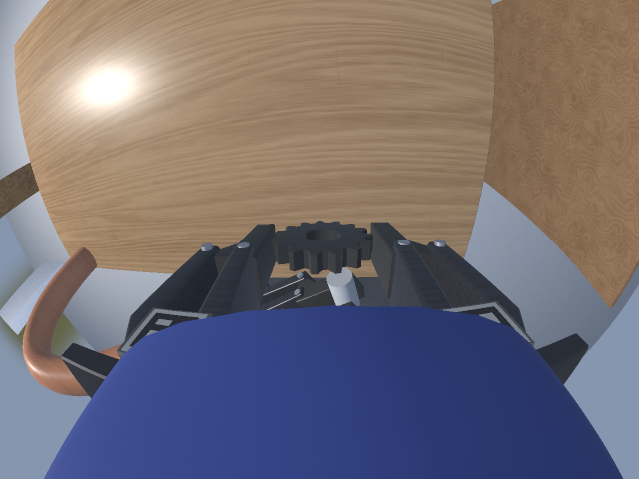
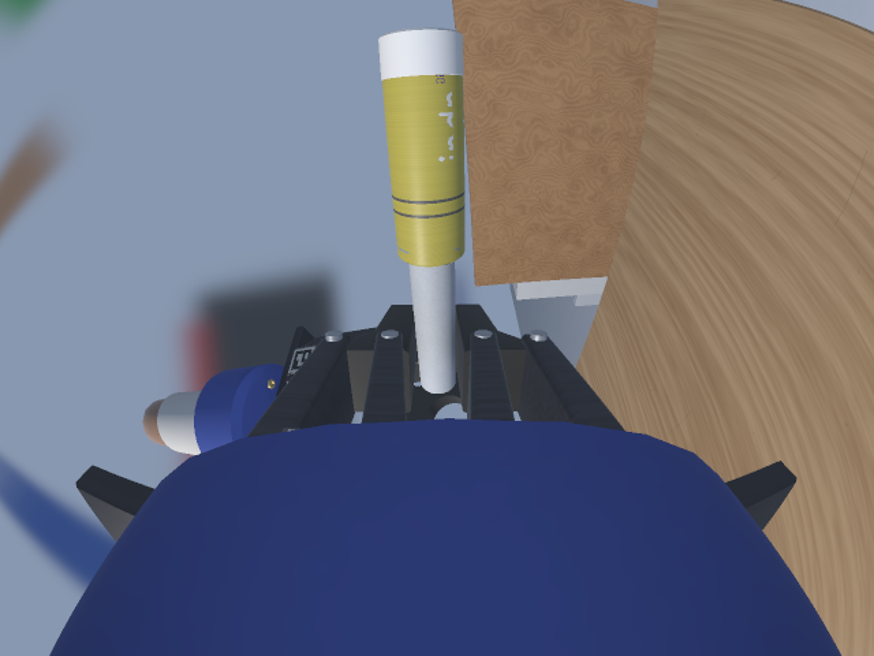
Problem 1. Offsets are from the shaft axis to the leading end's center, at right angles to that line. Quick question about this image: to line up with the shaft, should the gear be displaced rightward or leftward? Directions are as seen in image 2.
It should be displaced leftward.
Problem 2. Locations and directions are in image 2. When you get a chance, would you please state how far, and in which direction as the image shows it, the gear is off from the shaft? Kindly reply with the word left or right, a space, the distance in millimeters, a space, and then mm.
right 3.0 mm
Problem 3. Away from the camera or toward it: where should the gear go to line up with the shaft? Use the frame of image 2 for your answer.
Away from it
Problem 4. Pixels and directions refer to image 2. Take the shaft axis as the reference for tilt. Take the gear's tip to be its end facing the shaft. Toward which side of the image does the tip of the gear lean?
Left
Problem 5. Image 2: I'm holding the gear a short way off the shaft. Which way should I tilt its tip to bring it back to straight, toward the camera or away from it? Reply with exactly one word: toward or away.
away
